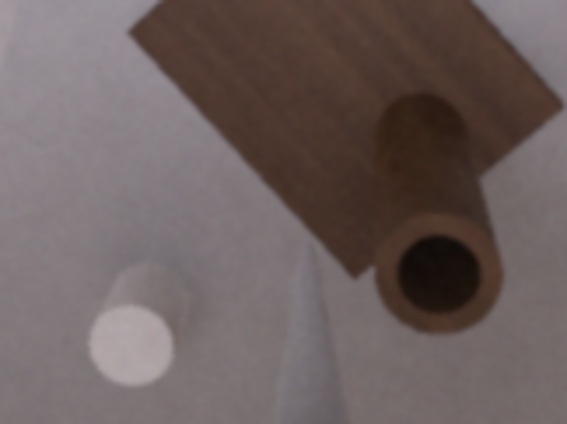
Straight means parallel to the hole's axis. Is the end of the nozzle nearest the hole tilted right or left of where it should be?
left
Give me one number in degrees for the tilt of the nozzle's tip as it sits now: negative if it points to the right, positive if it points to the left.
+4°
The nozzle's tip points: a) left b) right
a
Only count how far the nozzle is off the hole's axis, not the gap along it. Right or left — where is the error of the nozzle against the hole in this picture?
Left
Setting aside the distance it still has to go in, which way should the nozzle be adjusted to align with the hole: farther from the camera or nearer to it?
Farther
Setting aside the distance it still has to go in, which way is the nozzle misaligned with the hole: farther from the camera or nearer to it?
Nearer
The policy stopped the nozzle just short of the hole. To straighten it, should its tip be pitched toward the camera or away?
Its tip should be pitched away from the camera.
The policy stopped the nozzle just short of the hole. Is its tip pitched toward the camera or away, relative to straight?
Its tip is pitched toward the camera.
